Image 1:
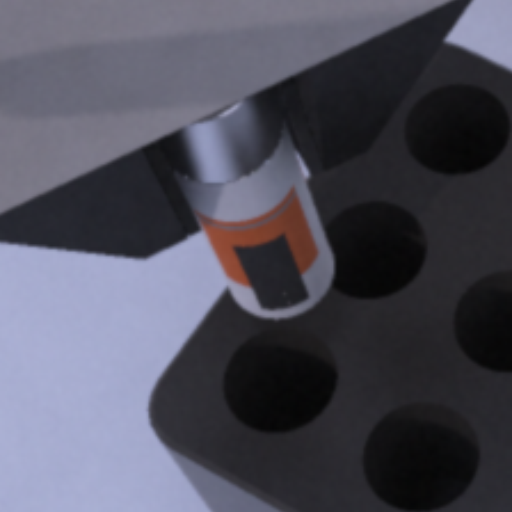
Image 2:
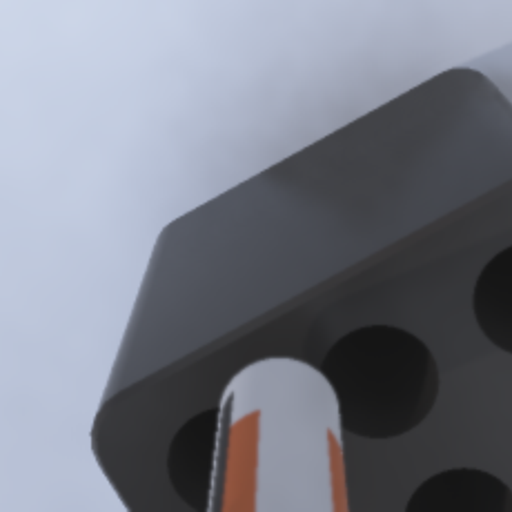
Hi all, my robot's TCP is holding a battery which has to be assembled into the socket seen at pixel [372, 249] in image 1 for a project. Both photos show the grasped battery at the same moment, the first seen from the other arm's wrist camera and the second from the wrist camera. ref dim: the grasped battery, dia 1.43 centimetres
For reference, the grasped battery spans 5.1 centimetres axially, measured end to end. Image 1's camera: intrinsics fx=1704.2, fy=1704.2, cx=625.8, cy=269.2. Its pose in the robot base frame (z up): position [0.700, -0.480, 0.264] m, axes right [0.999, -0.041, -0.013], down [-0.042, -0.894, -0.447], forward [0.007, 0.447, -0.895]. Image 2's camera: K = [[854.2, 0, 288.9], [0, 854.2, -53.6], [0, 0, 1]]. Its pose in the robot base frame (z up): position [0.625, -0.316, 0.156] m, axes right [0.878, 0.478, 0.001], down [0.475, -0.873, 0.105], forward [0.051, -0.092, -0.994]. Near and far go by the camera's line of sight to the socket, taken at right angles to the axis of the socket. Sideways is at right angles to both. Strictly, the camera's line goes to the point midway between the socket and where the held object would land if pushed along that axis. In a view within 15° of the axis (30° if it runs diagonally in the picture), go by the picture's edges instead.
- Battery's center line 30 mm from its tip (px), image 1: (233, 159)
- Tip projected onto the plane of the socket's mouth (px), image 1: (289, 291)
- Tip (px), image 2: (279, 411)
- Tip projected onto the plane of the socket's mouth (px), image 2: (279, 381)
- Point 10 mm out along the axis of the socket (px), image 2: (387, 434)
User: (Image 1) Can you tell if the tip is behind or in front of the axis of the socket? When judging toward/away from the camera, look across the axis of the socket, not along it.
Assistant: In front
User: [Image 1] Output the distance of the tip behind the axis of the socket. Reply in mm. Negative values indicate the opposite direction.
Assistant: -1.7
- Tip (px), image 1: (281, 271)
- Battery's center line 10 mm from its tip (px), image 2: (278, 471)
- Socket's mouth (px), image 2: (378, 382)
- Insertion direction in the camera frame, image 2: [0.00, -0.11, 0.99]
